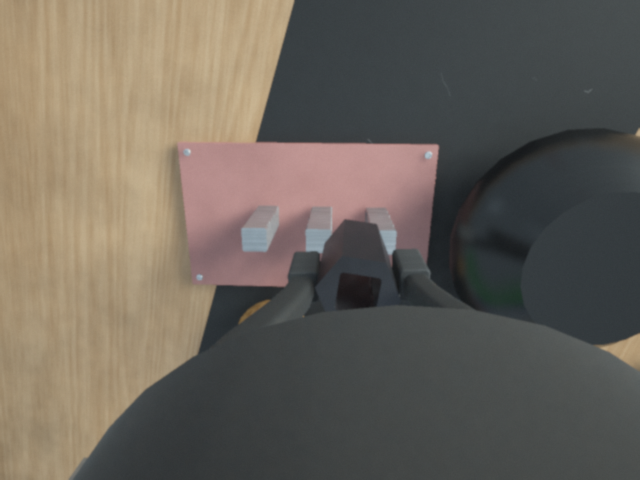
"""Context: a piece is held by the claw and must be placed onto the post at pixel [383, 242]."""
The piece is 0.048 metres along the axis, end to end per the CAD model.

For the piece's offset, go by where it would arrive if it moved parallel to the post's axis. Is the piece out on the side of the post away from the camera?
No
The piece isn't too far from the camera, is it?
No, it isn't.
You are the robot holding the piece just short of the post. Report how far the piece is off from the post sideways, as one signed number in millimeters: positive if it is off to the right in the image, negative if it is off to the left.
-13 mm
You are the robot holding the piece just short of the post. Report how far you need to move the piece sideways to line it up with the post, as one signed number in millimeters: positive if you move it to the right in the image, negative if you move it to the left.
+13 mm
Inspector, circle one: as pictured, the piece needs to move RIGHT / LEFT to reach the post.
Right
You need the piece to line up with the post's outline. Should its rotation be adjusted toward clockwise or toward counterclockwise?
It should be adjusted toward counterclockwise.
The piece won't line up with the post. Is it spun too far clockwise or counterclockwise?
It's spun 7° too far clockwise.
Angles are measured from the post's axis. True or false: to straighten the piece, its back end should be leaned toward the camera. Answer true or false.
false
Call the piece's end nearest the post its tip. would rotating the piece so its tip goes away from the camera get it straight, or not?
no
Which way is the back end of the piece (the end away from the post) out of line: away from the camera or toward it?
Toward it
